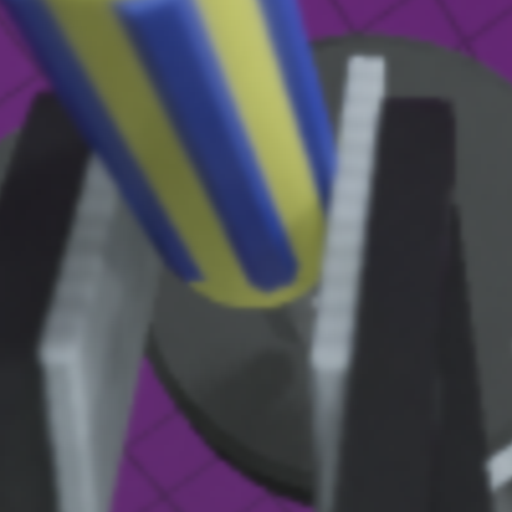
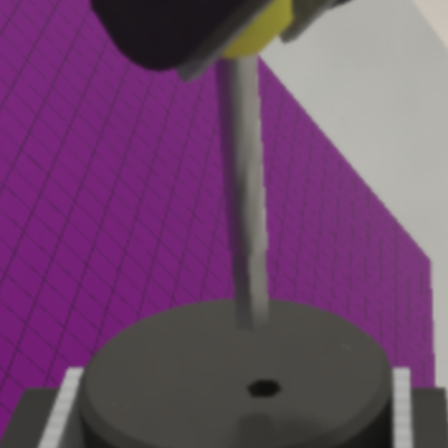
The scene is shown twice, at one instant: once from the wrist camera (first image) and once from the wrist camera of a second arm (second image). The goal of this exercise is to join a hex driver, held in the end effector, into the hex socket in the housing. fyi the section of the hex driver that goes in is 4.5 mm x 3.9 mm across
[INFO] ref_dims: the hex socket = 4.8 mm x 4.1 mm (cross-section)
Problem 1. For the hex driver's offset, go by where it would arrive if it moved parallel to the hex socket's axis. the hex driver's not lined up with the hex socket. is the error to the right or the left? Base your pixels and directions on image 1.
to the left

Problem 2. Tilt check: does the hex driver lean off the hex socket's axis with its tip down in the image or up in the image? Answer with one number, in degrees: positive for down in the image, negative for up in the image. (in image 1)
-0.2

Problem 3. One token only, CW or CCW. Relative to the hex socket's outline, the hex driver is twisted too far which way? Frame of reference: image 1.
CW

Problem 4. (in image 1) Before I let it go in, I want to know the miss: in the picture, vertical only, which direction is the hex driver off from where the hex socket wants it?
Down

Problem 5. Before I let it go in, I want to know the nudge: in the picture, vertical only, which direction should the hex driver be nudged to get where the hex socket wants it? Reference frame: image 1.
Up

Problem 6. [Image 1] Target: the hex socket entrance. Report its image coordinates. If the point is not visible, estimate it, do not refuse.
(345, 326)

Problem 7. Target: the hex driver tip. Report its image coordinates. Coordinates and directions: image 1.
(297, 319)

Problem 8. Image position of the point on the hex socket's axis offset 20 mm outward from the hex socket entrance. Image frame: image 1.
(331, 277)

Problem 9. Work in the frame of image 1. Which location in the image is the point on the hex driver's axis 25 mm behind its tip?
(269, 254)

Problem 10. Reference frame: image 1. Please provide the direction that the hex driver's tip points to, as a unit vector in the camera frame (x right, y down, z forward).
[-0.01, 0.21, 0.98]

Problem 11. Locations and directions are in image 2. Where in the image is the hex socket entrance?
(264, 388)

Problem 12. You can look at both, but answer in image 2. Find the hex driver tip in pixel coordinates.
(252, 322)

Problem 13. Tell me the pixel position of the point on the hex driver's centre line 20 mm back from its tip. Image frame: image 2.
(242, 164)

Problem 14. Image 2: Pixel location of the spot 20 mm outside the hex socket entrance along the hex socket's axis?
(255, 245)

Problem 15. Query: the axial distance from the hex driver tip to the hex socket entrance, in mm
11.7

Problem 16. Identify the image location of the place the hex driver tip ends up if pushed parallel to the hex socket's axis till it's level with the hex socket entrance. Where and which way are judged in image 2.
(257, 404)

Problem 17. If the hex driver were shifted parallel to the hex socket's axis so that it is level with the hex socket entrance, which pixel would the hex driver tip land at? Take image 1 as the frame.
(307, 346)
